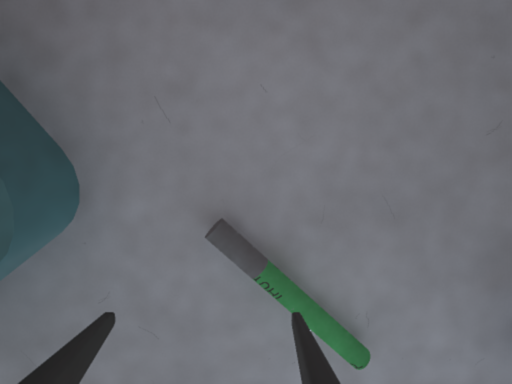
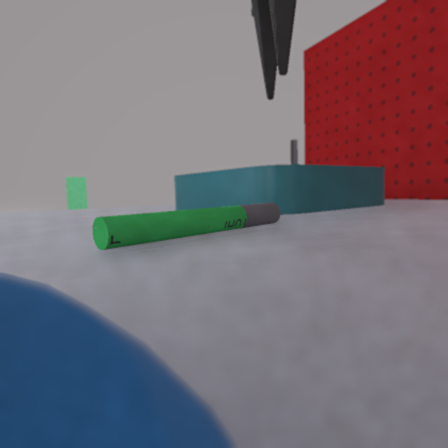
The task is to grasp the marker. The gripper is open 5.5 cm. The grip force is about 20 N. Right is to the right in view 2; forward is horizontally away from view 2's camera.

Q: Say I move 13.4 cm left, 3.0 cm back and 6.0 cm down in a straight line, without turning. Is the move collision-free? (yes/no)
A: yes
